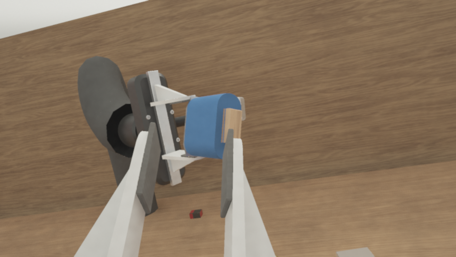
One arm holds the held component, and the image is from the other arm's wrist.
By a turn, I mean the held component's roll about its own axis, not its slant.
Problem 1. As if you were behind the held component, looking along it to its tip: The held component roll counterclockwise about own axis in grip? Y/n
Yes
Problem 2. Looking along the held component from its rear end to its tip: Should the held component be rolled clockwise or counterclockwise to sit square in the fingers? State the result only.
Clockwise
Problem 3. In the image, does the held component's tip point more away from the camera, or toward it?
Toward
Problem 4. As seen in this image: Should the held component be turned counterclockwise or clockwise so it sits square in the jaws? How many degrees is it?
19 degrees counterclockwise
